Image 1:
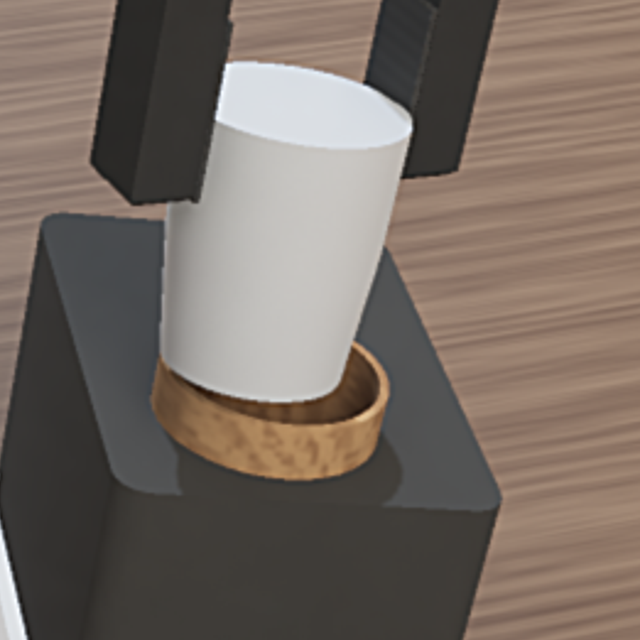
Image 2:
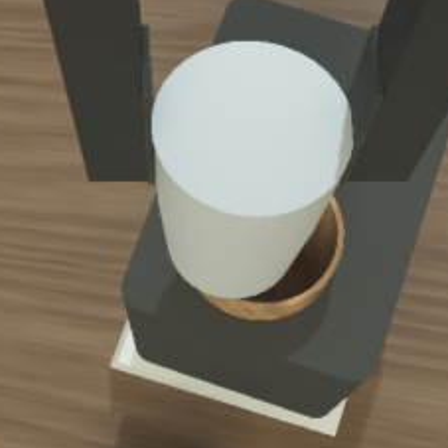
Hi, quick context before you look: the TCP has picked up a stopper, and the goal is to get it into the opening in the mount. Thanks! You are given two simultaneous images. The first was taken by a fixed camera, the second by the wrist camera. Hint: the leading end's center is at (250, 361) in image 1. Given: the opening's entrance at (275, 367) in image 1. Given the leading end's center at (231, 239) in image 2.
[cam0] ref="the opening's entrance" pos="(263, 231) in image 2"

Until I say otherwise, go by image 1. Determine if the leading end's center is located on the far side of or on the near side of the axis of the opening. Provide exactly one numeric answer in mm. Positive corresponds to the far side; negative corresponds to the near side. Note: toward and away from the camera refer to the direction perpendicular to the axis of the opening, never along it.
-7.0
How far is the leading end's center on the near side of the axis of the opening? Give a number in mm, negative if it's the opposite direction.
7.0
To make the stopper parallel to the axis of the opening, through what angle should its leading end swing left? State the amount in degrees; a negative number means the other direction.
2
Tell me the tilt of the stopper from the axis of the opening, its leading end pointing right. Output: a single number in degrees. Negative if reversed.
2
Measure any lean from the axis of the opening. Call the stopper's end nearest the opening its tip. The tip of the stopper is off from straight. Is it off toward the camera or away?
toward
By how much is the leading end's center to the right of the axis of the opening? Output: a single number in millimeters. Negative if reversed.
-3.8
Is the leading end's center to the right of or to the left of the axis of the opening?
Left
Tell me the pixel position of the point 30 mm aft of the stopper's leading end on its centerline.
(285, 170)
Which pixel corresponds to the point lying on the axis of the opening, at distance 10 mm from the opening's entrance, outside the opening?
(288, 309)
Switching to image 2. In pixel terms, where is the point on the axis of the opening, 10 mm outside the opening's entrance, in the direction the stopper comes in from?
(268, 212)
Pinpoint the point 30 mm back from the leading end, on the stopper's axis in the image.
(246, 159)
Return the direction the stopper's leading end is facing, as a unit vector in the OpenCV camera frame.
[-0.03, 0.29, 0.96]
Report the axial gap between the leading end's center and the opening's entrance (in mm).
3.9 mm
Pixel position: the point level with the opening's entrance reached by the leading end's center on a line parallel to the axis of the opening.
(230, 246)
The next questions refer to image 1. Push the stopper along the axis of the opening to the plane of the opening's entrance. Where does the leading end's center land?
(245, 384)
